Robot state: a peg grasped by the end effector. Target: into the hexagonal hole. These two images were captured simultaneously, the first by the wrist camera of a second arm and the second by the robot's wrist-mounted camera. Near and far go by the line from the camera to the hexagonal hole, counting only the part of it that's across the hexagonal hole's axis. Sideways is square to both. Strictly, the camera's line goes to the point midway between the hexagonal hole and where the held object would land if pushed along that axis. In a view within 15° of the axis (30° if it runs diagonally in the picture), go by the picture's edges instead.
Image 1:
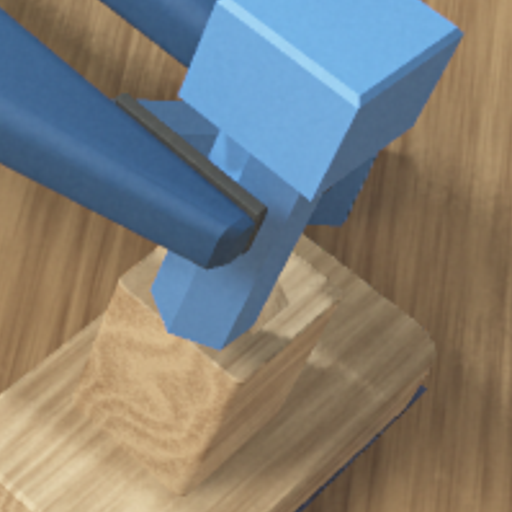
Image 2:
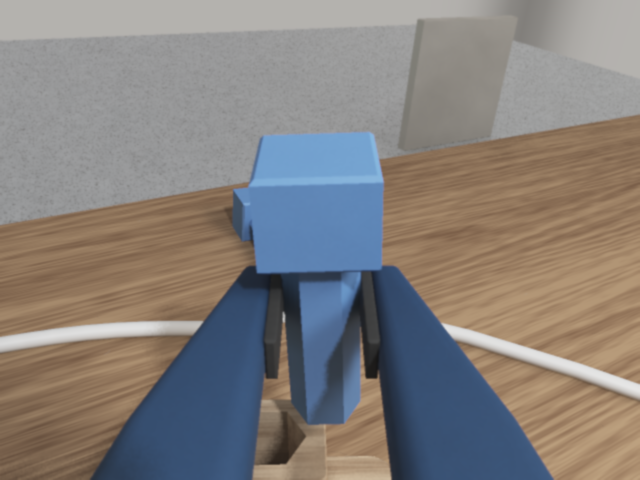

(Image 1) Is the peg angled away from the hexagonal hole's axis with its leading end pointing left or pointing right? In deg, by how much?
1° left
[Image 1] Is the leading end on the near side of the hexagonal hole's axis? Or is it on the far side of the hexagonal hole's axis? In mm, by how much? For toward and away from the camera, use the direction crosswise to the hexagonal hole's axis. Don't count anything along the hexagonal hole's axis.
15.1 mm to the near side
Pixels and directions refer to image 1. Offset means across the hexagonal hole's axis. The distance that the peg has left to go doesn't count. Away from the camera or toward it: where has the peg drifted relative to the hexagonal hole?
Toward it
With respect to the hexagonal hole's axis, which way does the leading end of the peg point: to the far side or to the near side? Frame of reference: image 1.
Near side
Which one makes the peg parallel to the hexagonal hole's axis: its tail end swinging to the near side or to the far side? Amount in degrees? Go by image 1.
2° to the near side
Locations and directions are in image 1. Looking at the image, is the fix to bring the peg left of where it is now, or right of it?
The fix is to bring it right.
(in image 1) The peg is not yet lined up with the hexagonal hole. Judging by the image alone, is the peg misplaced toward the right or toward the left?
Toward the left
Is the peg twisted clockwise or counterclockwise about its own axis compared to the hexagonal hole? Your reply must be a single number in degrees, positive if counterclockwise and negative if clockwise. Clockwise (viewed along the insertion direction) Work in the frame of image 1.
-2
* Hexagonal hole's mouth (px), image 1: (231, 286)
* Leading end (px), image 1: (202, 307)
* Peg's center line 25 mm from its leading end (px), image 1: (248, 209)
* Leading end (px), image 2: (325, 401)
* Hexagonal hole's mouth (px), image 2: (266, 437)
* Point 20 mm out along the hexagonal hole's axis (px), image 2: (263, 378)
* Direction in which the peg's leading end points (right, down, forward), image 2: [0.03, 0.86, 0.51]
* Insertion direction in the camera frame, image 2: [0.00, 0.86, 0.50]
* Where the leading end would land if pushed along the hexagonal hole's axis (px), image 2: (325, 429)
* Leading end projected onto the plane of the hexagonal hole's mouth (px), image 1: (186, 340)
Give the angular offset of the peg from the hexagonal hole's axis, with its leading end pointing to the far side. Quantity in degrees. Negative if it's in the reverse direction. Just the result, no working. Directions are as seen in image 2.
0
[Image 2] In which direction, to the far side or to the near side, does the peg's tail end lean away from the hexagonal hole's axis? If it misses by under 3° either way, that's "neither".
neither
